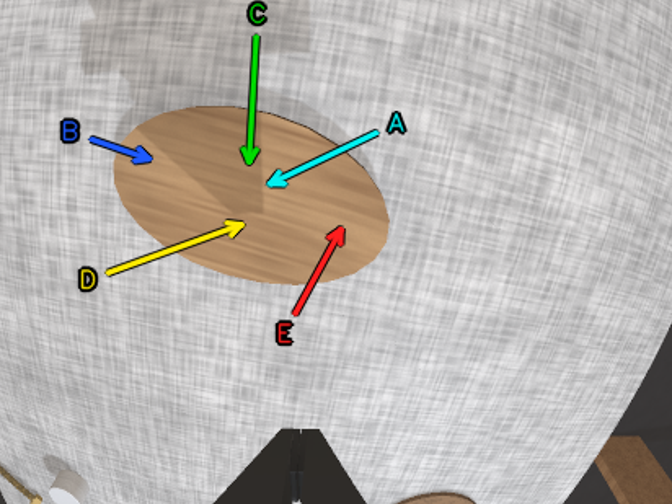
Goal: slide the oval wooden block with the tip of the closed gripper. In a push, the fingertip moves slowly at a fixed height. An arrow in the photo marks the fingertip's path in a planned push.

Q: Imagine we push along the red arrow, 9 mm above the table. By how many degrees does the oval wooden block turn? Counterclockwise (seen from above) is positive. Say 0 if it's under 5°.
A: 27
